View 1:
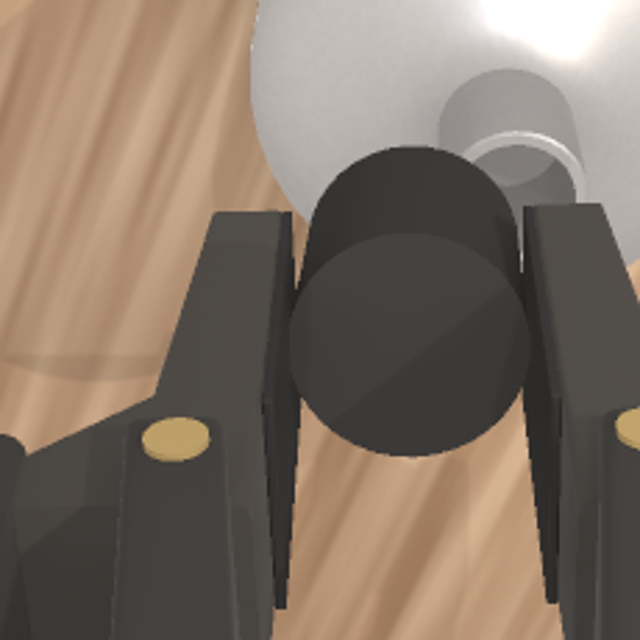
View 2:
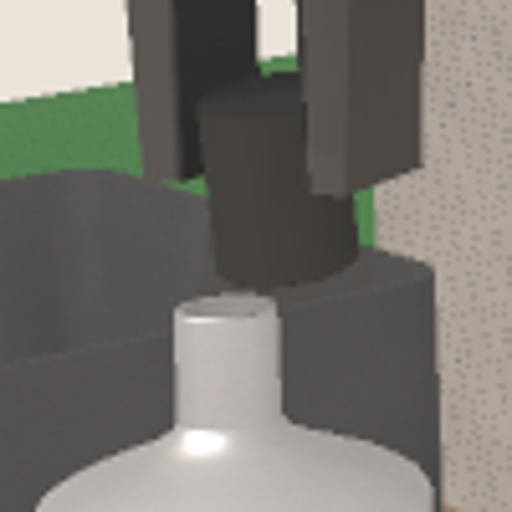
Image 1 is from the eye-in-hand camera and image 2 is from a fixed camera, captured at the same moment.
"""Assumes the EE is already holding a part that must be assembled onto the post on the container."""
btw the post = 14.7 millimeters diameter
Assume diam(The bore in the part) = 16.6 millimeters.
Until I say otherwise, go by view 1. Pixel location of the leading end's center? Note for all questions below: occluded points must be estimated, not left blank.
(413, 246)

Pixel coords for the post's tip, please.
(515, 199)

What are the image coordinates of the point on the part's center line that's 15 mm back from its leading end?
(410, 303)

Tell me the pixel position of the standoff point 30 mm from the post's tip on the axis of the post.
(537, 355)

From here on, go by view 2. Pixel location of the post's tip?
(225, 306)

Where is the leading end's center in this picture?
(288, 261)

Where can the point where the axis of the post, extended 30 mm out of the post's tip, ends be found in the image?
(216, 101)

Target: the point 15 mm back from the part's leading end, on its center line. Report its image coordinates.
(277, 163)

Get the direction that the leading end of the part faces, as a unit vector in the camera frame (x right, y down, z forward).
[0.05, 0.97, 0.24]

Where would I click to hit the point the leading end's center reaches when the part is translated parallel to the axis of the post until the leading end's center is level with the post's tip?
(290, 310)

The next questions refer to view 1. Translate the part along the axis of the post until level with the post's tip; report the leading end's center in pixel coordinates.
(412, 212)

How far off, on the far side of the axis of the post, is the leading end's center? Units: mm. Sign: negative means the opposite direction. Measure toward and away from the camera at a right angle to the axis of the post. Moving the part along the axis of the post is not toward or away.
0

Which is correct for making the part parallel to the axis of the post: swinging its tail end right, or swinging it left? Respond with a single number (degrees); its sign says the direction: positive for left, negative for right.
-1

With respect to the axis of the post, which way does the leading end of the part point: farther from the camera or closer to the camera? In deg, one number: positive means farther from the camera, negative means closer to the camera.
8

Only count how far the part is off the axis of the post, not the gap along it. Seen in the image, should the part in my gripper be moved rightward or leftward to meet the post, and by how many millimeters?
Rightward, 10 mm

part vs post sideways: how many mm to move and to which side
10 mm, right

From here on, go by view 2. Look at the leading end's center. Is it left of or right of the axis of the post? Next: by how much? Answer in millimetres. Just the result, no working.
9 mm right

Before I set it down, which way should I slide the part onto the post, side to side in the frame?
Left
